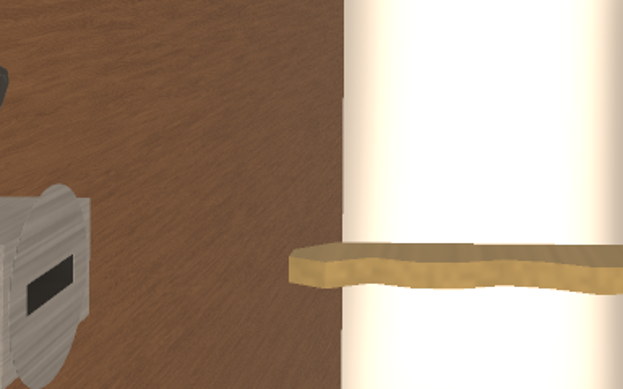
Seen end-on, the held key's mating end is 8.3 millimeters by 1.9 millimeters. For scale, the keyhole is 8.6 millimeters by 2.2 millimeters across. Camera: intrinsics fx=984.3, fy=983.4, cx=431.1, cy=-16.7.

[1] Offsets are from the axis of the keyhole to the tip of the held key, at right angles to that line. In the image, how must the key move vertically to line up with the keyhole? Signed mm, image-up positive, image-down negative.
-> -1 mm
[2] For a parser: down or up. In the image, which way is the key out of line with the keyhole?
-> up
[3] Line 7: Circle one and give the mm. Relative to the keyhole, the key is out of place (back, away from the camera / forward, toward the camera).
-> Back, away from the camera, 4 mm
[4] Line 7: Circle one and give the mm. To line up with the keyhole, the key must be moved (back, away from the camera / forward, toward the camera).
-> Forward, toward the camera, 4 mm
